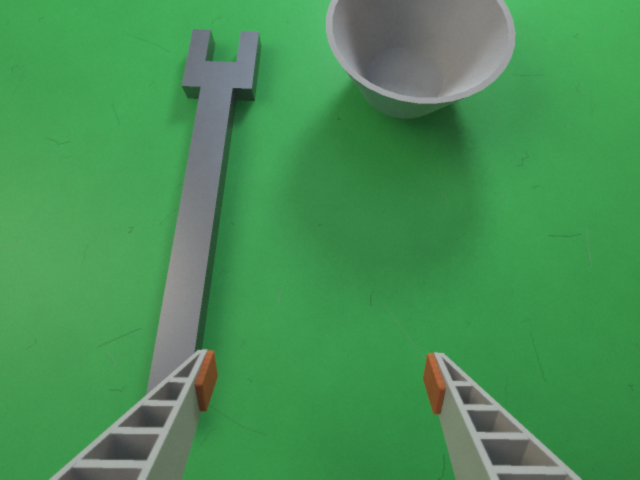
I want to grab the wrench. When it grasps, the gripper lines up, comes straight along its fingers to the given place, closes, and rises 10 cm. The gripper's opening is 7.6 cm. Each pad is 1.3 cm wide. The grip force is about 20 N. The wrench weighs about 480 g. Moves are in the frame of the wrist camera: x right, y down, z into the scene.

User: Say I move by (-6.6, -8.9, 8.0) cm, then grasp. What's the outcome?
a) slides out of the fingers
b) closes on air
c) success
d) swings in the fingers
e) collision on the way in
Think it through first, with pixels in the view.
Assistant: Open fingertips: (139, 163) and (271, 165)
Their height above the table: 1.0 cm
Way in: clear.
The fingers overlap it by 0.9 cm from their tips.
Width at the pads: 1.9 cm
Once gripped, the pads press on it head-on.
Weight: about 480 g
Center of mass: (205, 182)
The pads can hold that.
Answer: c
